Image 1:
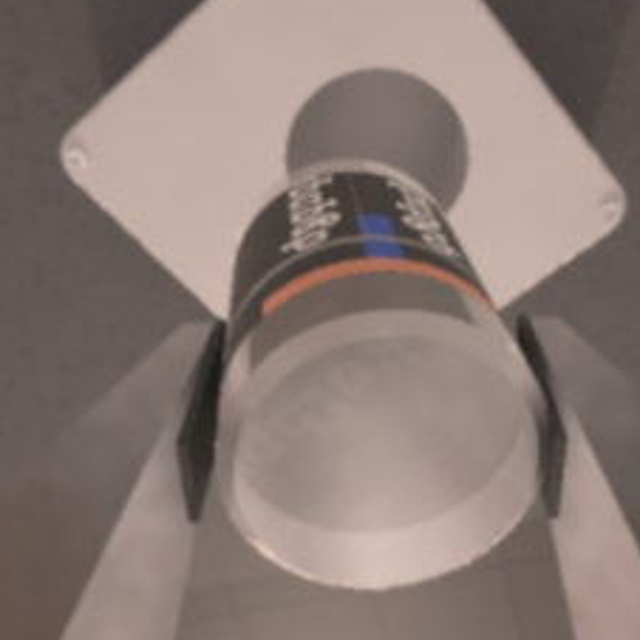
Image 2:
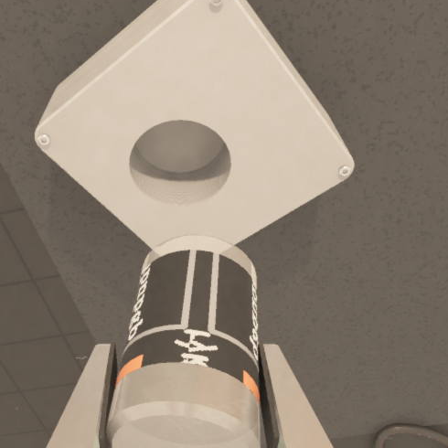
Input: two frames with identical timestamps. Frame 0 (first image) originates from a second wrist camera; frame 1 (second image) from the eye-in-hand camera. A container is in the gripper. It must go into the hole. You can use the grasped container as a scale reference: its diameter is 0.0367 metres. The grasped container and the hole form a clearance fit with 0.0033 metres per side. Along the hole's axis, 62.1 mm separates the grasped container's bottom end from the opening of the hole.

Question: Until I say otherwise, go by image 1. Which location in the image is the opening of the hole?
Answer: x=377, y=161
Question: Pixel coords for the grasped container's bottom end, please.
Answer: x=344, y=261
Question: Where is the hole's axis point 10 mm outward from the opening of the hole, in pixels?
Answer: x=377, y=175
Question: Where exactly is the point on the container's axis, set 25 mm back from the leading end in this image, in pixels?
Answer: x=358, y=329
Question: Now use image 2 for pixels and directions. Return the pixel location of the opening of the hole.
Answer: x=180, y=165
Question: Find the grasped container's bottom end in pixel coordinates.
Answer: x=199, y=273
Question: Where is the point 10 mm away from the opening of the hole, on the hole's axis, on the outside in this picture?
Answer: x=180, y=178
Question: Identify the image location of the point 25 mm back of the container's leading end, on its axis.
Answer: x=192, y=336
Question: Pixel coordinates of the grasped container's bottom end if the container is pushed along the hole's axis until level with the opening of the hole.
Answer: x=193, y=170
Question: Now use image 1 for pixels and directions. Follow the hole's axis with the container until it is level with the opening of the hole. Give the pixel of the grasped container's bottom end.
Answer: x=352, y=151
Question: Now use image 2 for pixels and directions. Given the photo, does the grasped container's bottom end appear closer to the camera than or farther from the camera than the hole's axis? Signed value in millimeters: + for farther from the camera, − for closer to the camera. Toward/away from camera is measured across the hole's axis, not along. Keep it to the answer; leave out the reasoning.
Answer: 2.7
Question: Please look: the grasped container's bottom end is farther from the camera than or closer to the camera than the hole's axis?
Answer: farther
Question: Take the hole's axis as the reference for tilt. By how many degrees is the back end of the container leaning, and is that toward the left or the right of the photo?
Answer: 6°, toward the left.
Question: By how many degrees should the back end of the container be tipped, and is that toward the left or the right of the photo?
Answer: 6°, toward the right.
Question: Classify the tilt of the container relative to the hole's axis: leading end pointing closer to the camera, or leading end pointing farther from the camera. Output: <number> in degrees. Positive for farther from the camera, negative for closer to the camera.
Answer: -1
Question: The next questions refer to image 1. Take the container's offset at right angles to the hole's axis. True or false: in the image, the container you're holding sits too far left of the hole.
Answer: True
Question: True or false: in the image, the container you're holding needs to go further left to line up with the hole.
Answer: False
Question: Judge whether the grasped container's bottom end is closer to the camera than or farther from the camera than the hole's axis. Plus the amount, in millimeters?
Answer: 2.2 mm closer
